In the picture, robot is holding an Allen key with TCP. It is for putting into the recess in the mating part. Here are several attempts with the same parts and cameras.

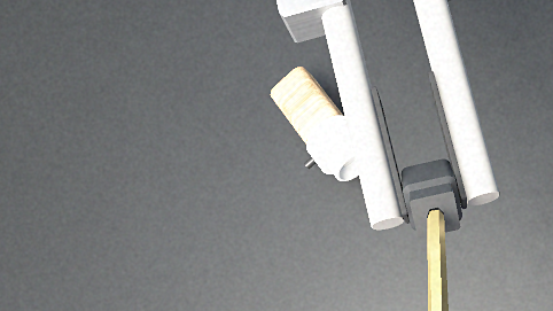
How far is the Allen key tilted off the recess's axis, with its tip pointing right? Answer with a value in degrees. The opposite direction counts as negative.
5.0
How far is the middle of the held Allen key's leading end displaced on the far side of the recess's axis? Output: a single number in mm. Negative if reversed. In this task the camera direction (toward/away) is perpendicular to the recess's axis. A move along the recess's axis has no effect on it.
0.0
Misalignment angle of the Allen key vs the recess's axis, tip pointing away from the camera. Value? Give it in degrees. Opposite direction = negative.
-4.7

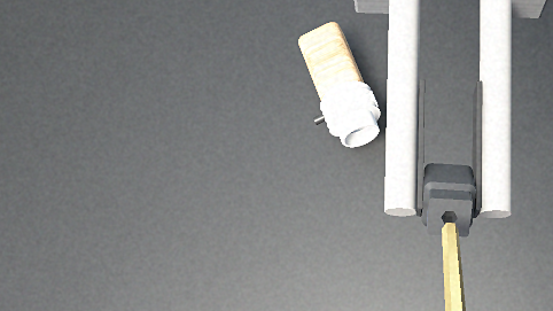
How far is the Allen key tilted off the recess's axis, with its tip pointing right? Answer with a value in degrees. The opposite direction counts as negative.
0.0
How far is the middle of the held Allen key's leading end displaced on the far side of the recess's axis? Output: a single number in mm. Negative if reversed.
0.0
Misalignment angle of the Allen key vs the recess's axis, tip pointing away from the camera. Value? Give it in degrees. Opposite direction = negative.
0.0

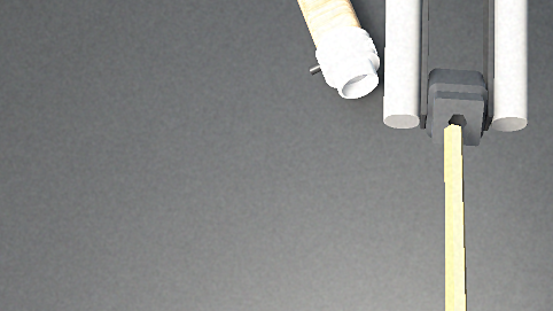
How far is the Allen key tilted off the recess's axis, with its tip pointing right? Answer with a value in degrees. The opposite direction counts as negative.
3.9
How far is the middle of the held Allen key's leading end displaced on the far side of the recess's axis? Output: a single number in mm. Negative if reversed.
-0.4
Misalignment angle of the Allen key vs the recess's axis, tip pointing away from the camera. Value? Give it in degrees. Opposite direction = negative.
-27.3

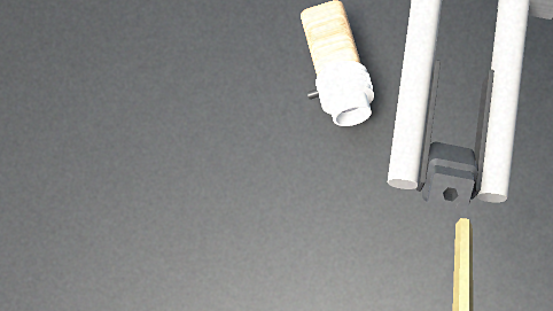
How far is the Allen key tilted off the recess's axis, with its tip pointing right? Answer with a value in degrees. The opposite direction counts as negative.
3.2
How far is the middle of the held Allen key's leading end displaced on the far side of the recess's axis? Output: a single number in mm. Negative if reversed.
1.2
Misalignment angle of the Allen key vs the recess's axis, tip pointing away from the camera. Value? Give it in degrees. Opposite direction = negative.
-0.9

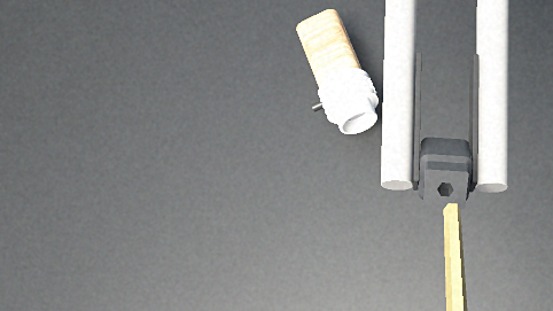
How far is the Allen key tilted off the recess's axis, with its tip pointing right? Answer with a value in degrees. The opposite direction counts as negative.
0.8
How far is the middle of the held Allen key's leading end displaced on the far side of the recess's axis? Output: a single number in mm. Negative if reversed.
1.0
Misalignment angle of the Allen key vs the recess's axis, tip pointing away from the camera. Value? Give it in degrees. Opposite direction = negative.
-5.3

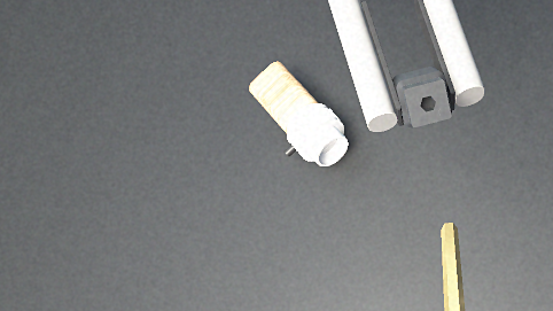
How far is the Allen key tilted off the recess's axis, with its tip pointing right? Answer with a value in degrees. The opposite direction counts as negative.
7.8
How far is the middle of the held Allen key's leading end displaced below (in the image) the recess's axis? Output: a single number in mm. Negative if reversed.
28.8
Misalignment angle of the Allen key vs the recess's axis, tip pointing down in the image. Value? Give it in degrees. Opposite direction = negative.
-7.4

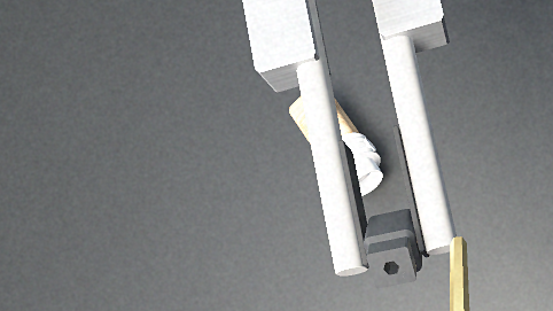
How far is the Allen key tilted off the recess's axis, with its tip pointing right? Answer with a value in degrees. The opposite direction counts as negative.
1.6
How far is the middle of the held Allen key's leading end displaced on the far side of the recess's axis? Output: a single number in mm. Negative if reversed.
-8.6
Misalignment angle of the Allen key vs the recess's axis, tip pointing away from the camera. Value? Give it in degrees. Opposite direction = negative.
2.7
